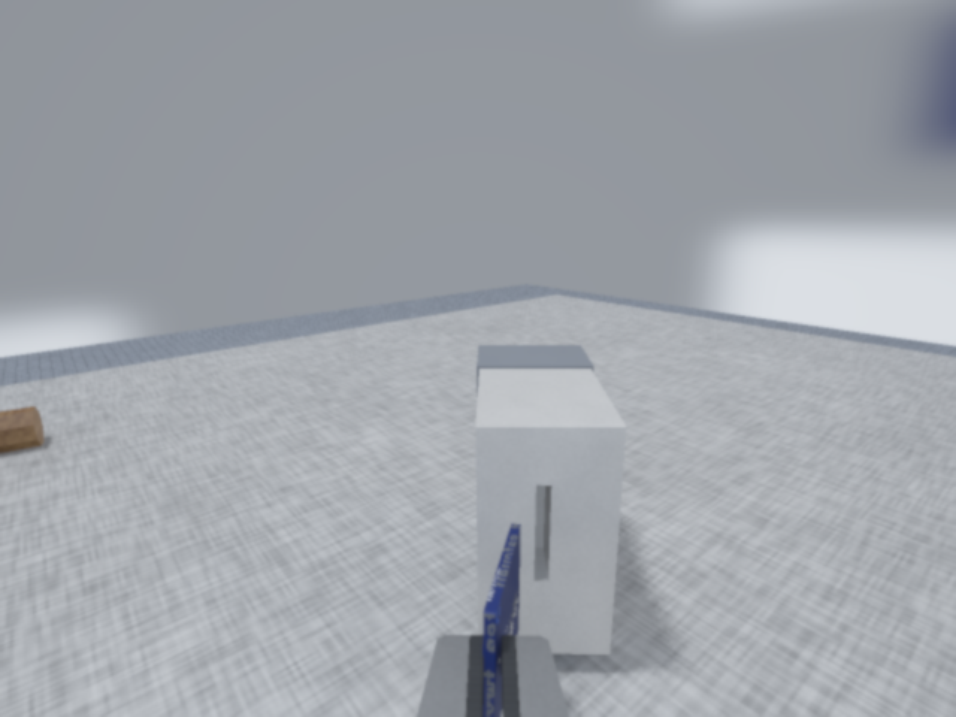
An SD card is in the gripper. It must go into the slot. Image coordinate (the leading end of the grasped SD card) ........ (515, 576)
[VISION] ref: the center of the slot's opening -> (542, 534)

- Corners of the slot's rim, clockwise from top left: (536, 485), (551, 485), (548, 581), (533, 581)
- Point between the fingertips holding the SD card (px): (492, 645)
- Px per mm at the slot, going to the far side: 3.8
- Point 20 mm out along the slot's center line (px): (552, 596)
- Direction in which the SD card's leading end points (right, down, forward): [0.20, -0.13, 0.97]
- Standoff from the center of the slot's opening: 0.84 cm
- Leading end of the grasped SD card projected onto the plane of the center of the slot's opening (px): (513, 551)
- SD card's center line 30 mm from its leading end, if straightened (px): (523, 701)
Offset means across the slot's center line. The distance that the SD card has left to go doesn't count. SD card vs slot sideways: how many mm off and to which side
7.0 mm, left
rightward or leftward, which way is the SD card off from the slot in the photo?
leftward
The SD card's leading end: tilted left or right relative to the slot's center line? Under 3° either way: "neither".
Right
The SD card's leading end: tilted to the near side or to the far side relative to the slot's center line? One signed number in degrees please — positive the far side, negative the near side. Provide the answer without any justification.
10
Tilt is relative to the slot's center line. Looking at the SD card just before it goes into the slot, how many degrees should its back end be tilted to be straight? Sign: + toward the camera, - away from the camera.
-10°
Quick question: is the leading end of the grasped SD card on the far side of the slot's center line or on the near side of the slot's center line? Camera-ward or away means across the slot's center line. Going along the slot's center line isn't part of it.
Far side
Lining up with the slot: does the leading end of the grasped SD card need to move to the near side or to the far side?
Near side
